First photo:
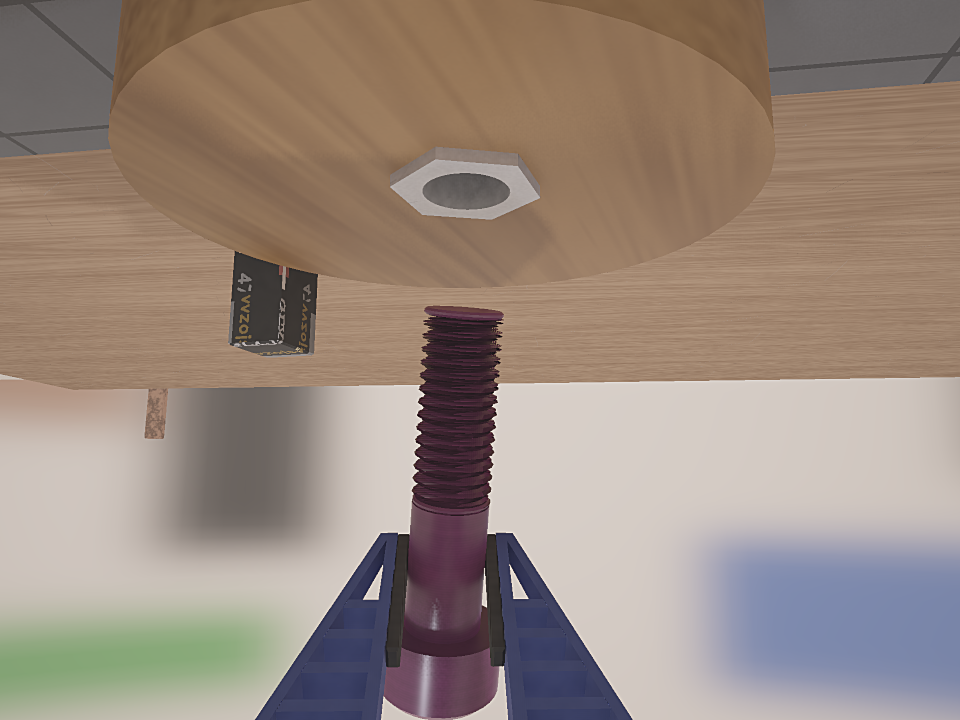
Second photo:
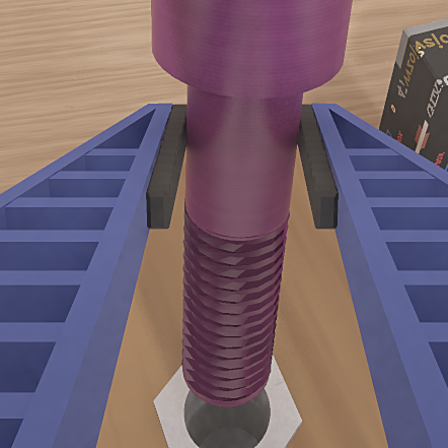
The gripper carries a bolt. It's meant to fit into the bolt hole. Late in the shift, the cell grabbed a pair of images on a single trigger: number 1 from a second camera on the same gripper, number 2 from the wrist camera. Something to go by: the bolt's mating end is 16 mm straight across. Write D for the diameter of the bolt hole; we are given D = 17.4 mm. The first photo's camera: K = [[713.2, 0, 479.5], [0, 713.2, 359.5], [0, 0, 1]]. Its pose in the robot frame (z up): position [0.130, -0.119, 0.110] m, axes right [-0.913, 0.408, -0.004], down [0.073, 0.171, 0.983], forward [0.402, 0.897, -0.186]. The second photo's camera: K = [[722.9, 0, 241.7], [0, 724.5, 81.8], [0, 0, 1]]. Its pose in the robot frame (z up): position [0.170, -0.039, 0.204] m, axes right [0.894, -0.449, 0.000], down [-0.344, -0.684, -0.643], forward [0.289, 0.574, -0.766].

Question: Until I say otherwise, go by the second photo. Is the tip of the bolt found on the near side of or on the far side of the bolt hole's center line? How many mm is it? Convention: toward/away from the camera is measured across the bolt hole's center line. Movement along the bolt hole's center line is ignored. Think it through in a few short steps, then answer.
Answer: The second photo: tip at [226, 368], bolt hole at [227, 410]
The first photo: tip at [464, 309], bolt hole at [466, 192]
Let g be the gap along the axis, d the offset away from the second photo's camera, and s the offset to the right in the second photo
s ≈ 0.2 mm
In the second photo it looks 6.7 mm out along the axis: 0.27 g + 0.96 d = 6.7
In the first photo it looks 21.8 mm out along the axis: 0.91 g + 0.4 d + 0.02 s = 21.8
Solving: g = 23.8 mm, d = 0.3 mm
So: 0.3 mm to the far side

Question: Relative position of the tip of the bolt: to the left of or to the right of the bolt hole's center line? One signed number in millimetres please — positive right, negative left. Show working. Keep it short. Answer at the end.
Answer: Tip at [226, 368], bolt hole at [227, 410]
Gap along the axis ≈ 23.7 mm
Pushed straight in, it lands at [228, 408]
Its miss has a component of 1.1 px right
Scale that way ≈ 5.0 px/mm
Offset = 1.1 / 5.0 = 0.2 mm
So: +0.2

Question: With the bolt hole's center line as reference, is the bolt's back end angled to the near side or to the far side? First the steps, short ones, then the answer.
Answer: Tip at [226, 368]
50 mm back along its center line: [242, 136]
If it were straight, that would be at [219, 229]
The difference has a component of 102.3 px to the far side
At about 6.53 px/mm, that's 102.3 / 6.53 = 15.7 mm
Its back end leans asin(15.7 / 50) = 18° that way, so its tip points to the near side
So: Far side
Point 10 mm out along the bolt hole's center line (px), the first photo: [465, 240]
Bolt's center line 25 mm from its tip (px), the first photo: [455, 436]
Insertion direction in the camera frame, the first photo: [0.00, -0.98, 0.19]
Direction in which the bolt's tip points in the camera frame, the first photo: [0.07, -0.99, -0.13]
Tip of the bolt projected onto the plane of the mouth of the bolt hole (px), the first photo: [465, 193]
